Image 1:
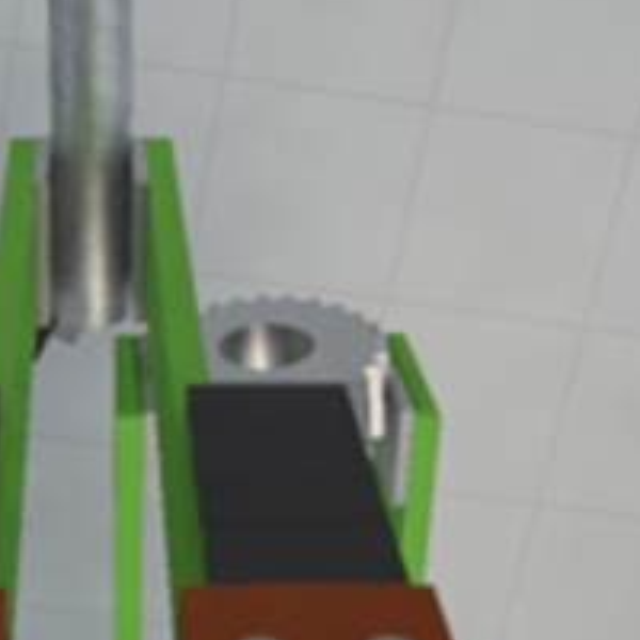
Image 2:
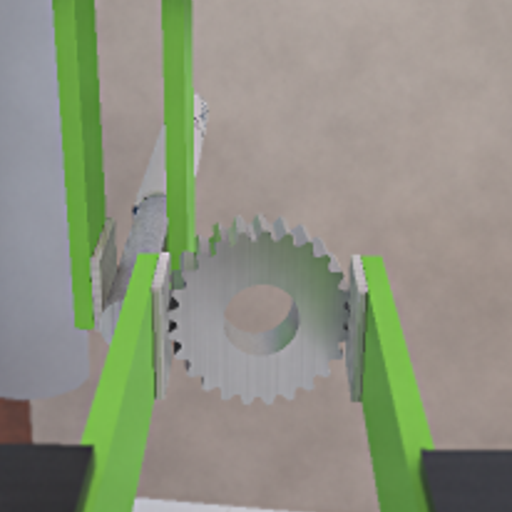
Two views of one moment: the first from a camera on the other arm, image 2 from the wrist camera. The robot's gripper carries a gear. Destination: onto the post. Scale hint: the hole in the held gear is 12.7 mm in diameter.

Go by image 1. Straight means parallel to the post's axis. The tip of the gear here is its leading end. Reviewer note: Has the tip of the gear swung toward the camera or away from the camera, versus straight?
The tip has swung 3° away from the camera.
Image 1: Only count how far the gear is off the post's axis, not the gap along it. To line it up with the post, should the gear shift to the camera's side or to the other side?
the other side
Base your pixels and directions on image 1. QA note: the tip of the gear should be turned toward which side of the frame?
Right
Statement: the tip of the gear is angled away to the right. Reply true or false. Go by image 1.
false
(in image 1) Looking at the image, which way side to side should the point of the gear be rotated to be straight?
Right
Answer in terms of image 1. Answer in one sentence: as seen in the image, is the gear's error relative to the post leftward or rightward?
Its error is rightward.
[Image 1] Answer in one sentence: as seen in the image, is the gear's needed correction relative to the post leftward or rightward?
Its needed correction is leftward.
